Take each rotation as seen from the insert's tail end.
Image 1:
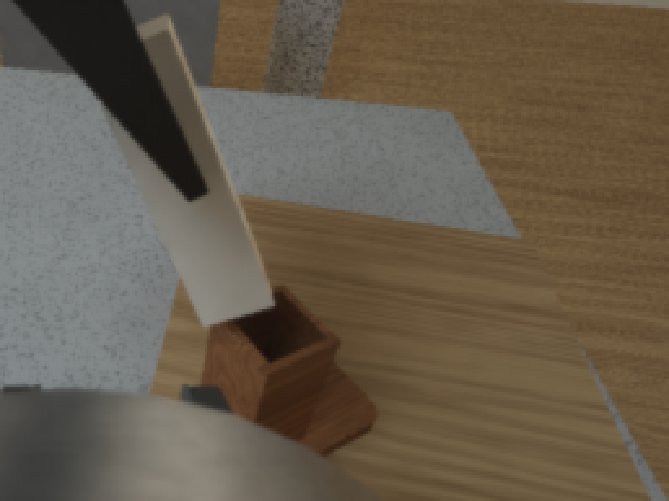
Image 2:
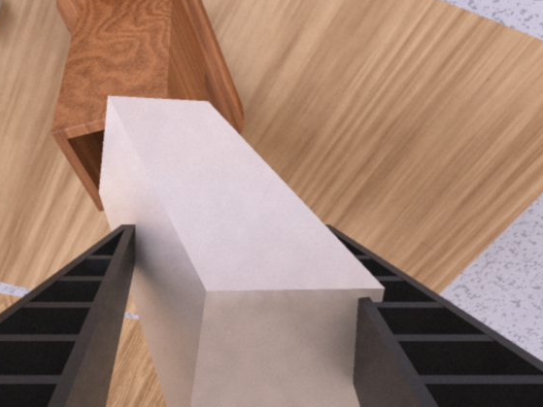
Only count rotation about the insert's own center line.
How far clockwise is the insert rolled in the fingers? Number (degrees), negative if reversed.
7
